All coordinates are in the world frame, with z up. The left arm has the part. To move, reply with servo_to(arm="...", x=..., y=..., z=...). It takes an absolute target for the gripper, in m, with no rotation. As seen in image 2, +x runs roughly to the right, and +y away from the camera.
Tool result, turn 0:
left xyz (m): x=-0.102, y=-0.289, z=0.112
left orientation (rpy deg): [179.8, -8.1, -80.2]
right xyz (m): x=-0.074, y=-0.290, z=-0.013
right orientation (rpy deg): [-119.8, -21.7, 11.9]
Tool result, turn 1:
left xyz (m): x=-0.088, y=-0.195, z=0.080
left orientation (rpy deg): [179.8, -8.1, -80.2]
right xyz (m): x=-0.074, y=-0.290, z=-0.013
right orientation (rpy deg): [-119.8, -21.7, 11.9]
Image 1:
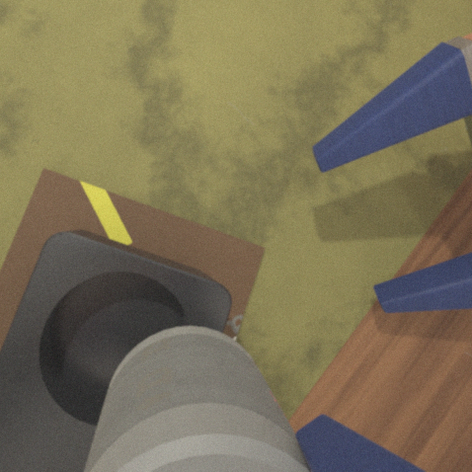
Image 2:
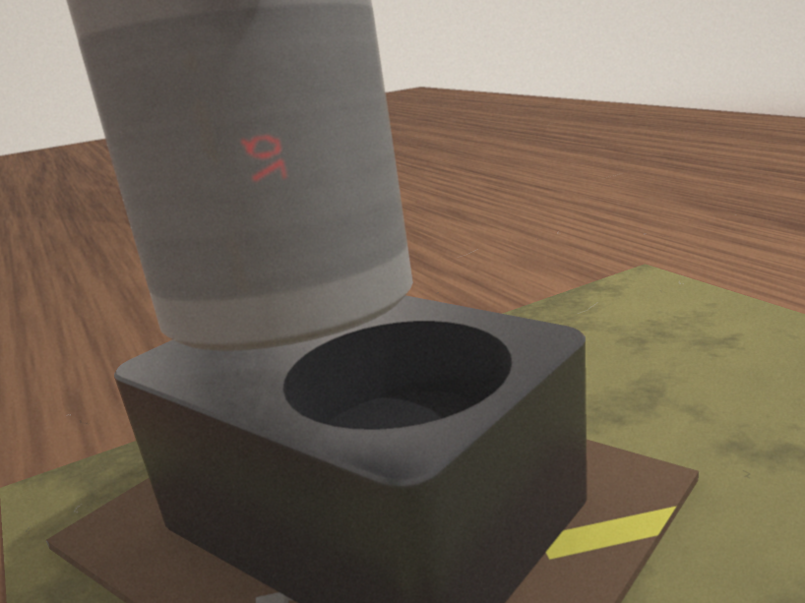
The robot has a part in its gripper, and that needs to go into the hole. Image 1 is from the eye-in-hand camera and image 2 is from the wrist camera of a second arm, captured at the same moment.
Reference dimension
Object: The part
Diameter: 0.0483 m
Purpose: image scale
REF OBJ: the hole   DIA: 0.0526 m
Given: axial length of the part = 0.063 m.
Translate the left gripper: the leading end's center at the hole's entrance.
servo_to(arm="left", x=-0.069, y=-0.180, z=0.056)

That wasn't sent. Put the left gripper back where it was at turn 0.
servo_to(arm="left", x=-0.102, y=-0.289, z=0.112)

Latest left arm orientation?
[179.8, -8.1, -80.2]
